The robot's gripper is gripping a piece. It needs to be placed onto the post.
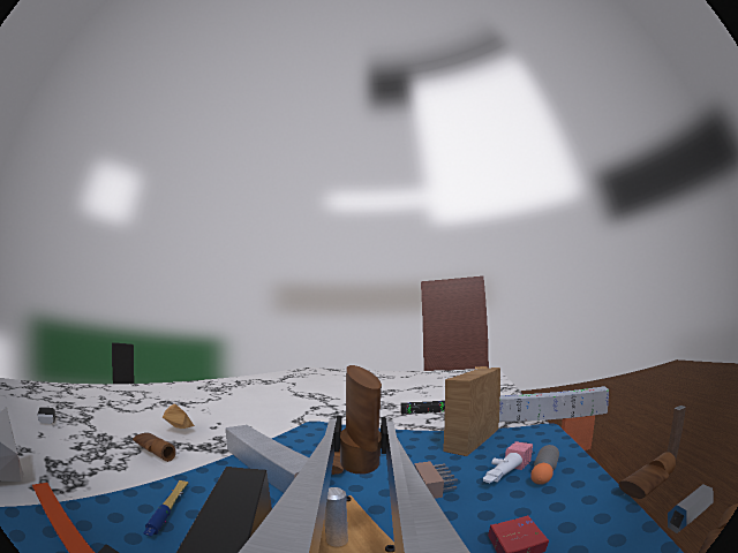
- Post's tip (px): (334, 491)
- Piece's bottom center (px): (360, 462)
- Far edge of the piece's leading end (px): (359, 450)
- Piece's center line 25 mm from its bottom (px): (361, 425)
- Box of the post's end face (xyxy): [325, 487, 342, 495]
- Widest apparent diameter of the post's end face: 17 px
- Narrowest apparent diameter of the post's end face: 8 px
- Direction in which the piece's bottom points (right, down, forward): [-0.03, 1.00, 0.04]
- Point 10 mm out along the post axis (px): (333, 477)
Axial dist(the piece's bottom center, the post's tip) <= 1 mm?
No
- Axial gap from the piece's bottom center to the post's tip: 23 mm
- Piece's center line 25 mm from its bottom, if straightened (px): (359, 420)
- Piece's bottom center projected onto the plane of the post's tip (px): (360, 496)
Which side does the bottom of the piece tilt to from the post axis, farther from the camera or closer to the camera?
Farther
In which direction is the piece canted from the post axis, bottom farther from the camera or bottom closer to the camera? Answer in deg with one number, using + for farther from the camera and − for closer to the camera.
15
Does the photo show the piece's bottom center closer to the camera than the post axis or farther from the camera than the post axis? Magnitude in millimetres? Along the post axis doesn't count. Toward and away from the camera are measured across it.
6 mm closer
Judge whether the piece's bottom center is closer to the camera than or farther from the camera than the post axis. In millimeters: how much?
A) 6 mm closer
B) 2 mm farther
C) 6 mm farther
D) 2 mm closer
A
